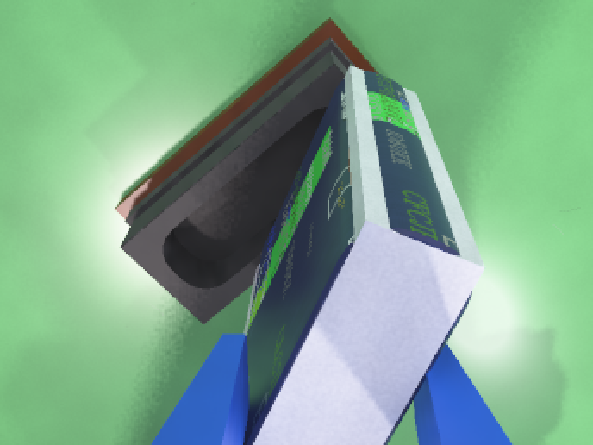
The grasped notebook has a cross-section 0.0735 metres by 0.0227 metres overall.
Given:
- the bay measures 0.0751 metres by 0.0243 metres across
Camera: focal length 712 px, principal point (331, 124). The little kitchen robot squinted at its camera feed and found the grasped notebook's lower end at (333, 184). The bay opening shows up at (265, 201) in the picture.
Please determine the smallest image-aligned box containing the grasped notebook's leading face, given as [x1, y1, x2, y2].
[265, 72, 405, 285]
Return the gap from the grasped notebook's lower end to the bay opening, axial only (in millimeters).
4
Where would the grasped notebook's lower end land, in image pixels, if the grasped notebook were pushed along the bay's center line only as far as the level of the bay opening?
(332, 179)
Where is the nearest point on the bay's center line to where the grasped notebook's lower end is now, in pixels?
(265, 206)
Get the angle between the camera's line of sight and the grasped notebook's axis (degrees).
24
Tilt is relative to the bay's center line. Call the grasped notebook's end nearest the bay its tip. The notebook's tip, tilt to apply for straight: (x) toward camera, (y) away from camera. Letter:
y
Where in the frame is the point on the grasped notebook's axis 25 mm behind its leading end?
(333, 221)
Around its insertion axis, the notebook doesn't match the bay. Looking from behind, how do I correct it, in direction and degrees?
Clockwise by 26°
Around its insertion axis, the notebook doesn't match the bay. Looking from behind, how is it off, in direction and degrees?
Counter-clockwise by 26°
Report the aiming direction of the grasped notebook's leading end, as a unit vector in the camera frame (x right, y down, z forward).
[0.00, -0.32, 0.95]
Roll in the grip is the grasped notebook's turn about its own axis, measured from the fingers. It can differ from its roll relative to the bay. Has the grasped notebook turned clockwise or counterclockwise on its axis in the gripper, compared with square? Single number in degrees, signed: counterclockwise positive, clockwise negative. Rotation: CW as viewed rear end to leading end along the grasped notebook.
-24
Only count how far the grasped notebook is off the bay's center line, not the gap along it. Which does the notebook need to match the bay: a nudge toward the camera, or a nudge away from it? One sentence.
It needs a nudge away from the camera.
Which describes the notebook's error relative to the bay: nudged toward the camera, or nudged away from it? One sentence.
It's nudged toward the camera.
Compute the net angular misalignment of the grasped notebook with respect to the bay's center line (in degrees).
4
